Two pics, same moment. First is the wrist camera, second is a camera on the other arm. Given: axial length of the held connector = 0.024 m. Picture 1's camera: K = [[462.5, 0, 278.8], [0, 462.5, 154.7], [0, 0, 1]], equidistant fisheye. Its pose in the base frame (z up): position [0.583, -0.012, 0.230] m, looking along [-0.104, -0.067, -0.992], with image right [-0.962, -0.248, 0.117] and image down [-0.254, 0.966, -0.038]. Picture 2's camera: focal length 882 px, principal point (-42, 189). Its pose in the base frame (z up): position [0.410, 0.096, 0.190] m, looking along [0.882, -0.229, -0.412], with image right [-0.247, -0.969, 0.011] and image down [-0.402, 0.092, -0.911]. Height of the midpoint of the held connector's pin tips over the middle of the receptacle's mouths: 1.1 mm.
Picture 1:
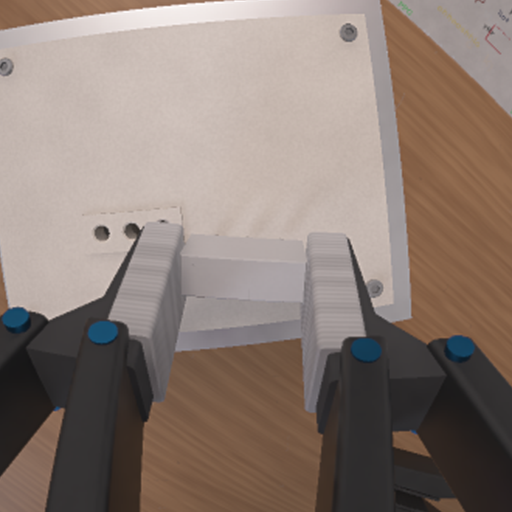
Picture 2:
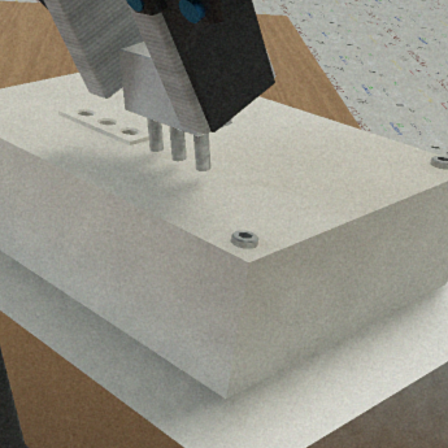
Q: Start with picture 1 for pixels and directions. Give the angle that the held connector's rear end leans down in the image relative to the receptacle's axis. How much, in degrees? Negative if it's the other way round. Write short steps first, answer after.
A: Leading end at (247, 242)
20 mm back along its center line: (243, 272)
If it were straight, that would be at (252, 257)
The difference has a component of 15.0 px down in the image
At about 4.75 px/mm, that's 15.0 / 4.75 = 3.2 mm
Its rear end leans asin(3.2 / 20) = 9° that way, so its leading end points up in the image
So: 9

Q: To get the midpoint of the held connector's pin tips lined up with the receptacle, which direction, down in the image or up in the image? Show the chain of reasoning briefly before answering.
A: Leading end at (247, 242), receptacle at (131, 231)
Gap along the axis ≈ 1.1 mm
Pushed straight in, it lands at (247, 242)
Its miss has a component of 10.0 px down in the image
Scale that way ≈ 3.98 px/mm
Offset = 10.0 / 3.98 = 2.5 mm
So: up

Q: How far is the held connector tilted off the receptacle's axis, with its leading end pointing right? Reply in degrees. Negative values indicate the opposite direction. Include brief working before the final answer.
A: Leading end at (247, 242)
20 mm back along its center line: (243, 272)
If it were straight, that would be at (252, 257)
The difference has a component of 9.2 px left
At about 4.89 px/mm, that's 9.2 / 4.89 = 1.9 mm
Its rear end leans asin(1.9 / 20) = 5° that way, so its leading end points right
So: 5

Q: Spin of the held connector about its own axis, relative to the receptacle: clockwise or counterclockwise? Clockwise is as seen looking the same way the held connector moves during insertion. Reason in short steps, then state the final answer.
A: Across its leading end, its midline runs from (209, 240) to (286, 244)
Matched to the receptacle, that would run from (210, 245) to (285, 239)
So it's rolled about 9° clockwise
So: clockwise

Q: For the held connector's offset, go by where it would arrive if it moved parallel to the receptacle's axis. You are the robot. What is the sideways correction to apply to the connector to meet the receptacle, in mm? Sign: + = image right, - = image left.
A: -29.0 mm

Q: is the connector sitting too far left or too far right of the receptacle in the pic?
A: too far right
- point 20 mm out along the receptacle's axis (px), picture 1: (113, 243)
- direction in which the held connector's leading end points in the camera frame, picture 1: [-0.02, -0.12, 0.99]
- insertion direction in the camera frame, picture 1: [-0.12, 0.04, 0.99]
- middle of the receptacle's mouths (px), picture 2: (107, 121)
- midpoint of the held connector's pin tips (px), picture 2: (179, 158)
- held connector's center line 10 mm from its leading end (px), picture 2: (176, 116)
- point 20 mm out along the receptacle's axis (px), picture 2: (114, 43)
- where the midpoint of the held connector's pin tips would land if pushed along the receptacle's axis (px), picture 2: (178, 163)

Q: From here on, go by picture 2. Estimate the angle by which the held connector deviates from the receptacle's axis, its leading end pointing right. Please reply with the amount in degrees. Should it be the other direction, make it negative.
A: 10

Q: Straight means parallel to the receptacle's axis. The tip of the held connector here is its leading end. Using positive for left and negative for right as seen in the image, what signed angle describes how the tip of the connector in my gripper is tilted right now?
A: -10°
